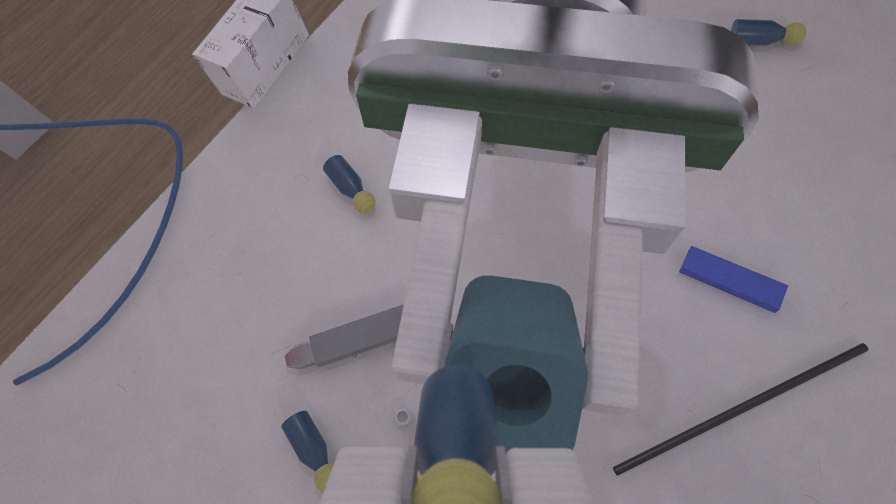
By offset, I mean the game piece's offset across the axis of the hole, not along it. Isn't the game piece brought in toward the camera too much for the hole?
Yes
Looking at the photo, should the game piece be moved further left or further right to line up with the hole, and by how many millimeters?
Further right, 14.5 mm
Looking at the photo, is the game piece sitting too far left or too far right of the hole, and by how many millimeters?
Too far left, 14.5 mm
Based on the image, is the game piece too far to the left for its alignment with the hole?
Yes
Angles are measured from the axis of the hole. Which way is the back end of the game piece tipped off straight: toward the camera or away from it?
The back end is tipped toward the camera.
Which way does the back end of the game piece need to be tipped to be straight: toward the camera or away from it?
The back end needs to be tipped away from the camera.
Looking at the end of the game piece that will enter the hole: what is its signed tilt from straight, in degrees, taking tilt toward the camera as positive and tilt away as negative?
-5°
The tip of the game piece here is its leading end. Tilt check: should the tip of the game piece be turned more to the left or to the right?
right
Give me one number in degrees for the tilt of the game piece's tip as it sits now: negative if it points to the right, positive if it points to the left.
+6°
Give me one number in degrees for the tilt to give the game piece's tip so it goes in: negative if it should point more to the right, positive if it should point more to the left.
-6°
